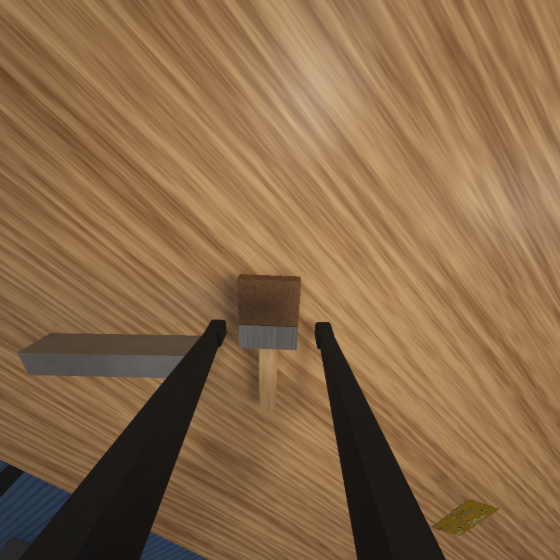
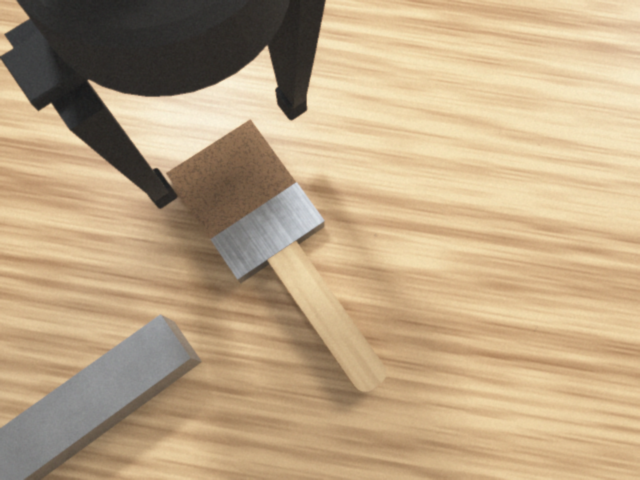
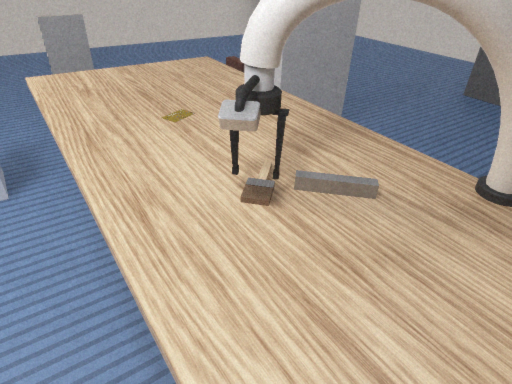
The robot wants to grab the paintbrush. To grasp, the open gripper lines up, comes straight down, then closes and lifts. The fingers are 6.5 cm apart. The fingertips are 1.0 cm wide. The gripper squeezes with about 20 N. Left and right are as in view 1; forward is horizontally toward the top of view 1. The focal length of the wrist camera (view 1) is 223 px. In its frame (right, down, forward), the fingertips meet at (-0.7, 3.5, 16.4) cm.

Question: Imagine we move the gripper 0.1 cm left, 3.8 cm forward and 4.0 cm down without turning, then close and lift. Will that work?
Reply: No.

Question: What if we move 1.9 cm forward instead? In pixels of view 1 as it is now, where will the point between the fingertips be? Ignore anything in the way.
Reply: (270, 305)

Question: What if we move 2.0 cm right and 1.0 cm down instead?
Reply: (296, 321)

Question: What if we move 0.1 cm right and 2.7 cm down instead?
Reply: (273, 309)

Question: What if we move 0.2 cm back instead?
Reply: (270, 330)
